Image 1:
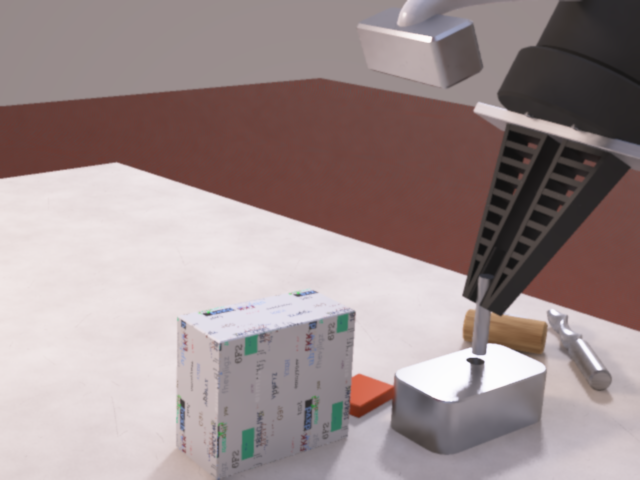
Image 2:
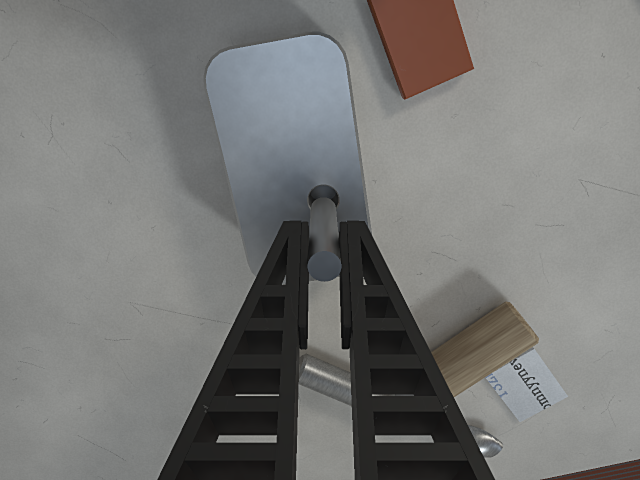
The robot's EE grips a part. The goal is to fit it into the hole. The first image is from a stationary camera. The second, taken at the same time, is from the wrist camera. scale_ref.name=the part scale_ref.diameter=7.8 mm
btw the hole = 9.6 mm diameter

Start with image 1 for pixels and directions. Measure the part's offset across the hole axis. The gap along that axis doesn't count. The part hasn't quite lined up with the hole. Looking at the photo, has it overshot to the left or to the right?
It has overshot to the right.

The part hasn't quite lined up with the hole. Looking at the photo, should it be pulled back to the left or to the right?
It should be pulled back to the left.

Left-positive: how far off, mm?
-1.3 mm

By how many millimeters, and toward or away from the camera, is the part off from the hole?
1.0 mm away from the camera.

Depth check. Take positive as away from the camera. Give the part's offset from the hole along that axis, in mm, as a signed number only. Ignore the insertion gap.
+1.0

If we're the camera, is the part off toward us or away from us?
away from us
